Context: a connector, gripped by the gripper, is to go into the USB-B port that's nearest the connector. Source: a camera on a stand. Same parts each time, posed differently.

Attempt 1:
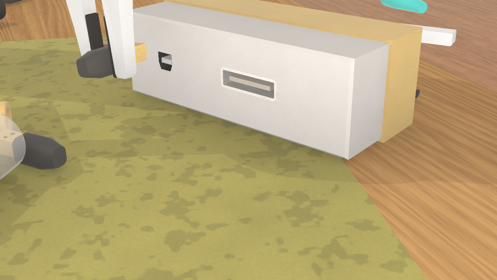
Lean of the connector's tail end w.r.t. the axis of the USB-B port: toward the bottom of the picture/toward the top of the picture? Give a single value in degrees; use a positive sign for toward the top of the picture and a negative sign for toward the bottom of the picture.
0
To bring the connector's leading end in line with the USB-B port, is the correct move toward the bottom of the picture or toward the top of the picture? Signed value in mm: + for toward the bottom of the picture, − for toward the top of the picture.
7
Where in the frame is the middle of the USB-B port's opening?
(165, 61)
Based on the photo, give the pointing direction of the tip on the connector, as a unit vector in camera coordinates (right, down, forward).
[0.64, -0.32, 0.70]
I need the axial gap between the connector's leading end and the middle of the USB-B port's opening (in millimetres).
13 mm

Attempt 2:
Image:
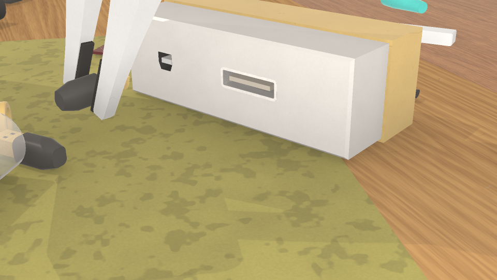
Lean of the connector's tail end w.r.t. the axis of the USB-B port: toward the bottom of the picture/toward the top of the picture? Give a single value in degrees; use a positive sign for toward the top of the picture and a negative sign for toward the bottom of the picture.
-1
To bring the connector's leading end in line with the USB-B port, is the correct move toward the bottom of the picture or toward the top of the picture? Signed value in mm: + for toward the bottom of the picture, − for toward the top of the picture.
-1
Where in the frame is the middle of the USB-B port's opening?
(165, 61)
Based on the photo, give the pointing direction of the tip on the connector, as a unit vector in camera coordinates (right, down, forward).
[0.72, -0.35, 0.60]
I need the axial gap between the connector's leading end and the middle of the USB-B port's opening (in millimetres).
24 mm

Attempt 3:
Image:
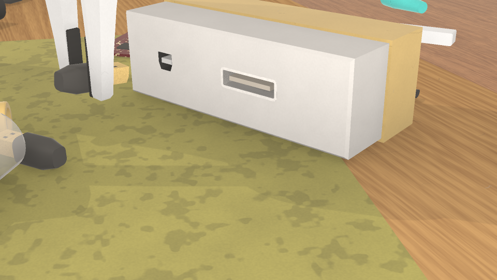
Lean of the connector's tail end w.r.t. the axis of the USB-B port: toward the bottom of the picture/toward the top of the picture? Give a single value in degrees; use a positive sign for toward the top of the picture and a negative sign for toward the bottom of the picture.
8
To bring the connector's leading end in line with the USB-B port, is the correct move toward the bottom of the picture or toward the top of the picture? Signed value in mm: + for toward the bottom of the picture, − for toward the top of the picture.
1
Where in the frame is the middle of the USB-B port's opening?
(165, 61)
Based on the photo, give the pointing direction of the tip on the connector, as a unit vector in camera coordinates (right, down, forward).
[0.69, -0.19, 0.70]
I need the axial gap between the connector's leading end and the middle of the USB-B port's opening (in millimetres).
23 mm

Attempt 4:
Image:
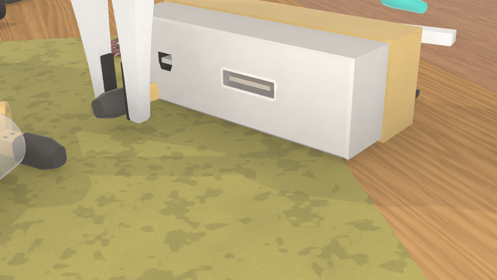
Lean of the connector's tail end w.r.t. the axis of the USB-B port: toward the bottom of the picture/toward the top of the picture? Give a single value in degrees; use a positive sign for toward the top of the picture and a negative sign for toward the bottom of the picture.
1
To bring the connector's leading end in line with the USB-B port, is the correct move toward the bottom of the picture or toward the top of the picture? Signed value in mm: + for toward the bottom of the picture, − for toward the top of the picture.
-10
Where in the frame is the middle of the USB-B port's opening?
(165, 61)
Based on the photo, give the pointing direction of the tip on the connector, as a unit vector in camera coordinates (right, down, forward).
[0.61, -0.29, 0.74]
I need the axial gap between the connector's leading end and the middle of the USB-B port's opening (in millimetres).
12 mm
